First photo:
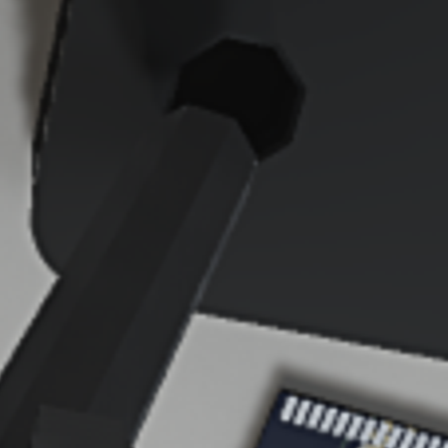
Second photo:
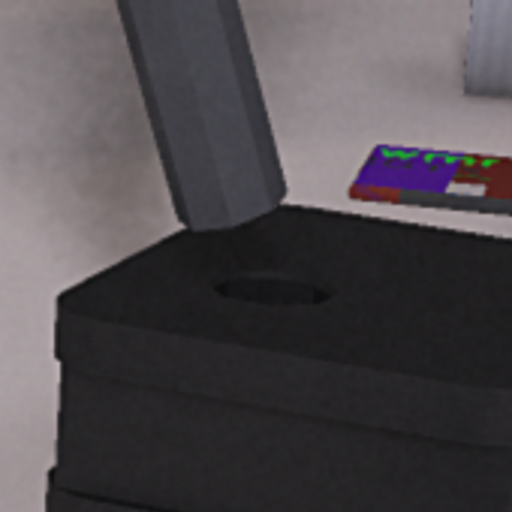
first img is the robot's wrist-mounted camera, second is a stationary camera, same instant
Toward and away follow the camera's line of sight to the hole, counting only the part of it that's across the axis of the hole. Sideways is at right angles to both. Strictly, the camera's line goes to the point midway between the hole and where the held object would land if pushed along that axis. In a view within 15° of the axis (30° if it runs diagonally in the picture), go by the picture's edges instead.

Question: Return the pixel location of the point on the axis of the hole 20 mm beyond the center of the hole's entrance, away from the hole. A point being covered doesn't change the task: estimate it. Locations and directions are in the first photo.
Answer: [254, 154]
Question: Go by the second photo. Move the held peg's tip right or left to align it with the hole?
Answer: Right
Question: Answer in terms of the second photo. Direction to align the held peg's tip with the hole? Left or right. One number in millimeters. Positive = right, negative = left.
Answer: +5.3
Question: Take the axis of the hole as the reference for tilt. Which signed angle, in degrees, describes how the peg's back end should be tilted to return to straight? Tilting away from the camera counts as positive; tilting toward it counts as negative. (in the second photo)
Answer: +7.0°
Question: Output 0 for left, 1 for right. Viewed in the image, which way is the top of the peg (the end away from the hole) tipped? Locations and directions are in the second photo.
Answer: 0
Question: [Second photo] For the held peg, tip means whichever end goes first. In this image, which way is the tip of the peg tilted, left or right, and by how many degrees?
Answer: Right, 18.6 degrees
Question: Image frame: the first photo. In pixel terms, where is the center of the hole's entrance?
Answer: [234, 103]
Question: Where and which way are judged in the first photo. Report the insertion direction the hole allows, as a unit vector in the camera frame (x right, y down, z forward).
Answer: [0.00, -0.49, 0.87]
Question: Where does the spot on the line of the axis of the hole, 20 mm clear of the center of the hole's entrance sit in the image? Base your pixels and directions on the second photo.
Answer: [285, 120]
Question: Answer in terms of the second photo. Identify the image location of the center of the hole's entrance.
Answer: [272, 287]
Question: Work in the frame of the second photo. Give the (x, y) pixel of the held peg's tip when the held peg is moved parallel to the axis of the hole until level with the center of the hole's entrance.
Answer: [227, 290]
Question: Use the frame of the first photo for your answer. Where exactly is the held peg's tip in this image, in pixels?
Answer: [198, 160]
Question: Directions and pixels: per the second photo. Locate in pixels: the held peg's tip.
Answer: [233, 210]
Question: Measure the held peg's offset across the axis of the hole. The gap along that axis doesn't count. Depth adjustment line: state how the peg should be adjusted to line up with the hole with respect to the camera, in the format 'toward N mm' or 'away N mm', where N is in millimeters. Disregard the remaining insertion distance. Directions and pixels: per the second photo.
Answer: away 2.9 mm
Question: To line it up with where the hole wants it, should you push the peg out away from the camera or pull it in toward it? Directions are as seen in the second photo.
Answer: Push out
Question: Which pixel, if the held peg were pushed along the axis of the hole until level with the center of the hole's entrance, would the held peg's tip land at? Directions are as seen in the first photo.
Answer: [191, 135]
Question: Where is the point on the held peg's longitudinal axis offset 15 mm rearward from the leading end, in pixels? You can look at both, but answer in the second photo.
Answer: [201, 91]
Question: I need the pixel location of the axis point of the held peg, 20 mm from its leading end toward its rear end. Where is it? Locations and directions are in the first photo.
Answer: [153, 247]
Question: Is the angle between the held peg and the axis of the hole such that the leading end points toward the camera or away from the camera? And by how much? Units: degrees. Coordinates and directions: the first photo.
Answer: 3.1 deg toward
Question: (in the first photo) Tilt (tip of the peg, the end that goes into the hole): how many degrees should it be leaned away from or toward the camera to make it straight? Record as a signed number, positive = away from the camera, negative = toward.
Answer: 3.1°
